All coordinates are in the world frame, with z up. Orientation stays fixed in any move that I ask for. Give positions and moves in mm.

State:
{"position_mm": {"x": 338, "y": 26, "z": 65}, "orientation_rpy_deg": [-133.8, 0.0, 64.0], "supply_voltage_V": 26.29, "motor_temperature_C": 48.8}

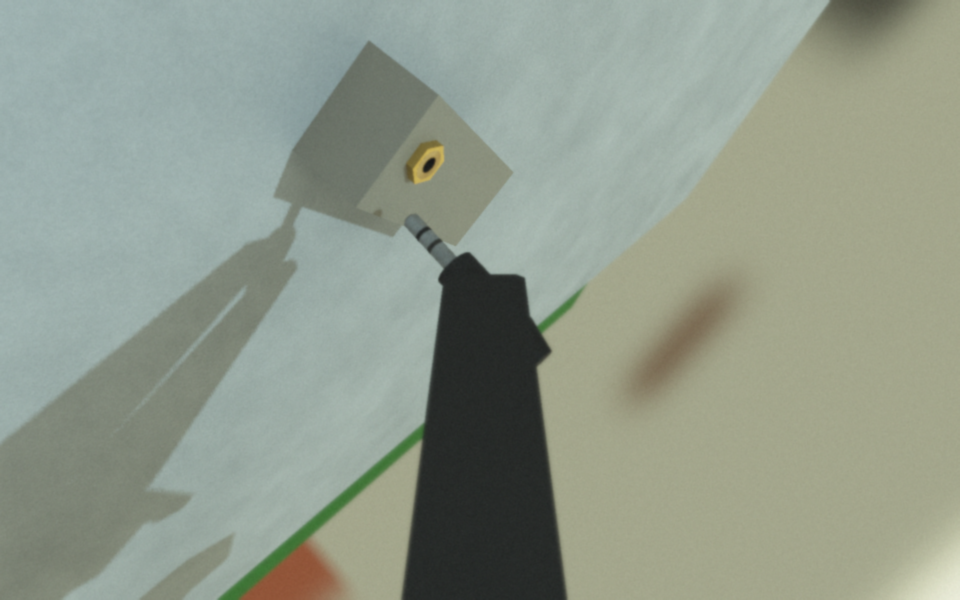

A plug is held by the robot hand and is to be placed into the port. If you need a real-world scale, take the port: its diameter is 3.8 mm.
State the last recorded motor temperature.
48.8 C
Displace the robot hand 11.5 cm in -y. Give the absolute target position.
{"x": 338, "y": -89, "z": 65}
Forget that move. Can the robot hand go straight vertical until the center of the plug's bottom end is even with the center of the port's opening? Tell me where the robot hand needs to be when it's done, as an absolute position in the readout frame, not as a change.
{"x": 338, "y": 26, "z": 60}
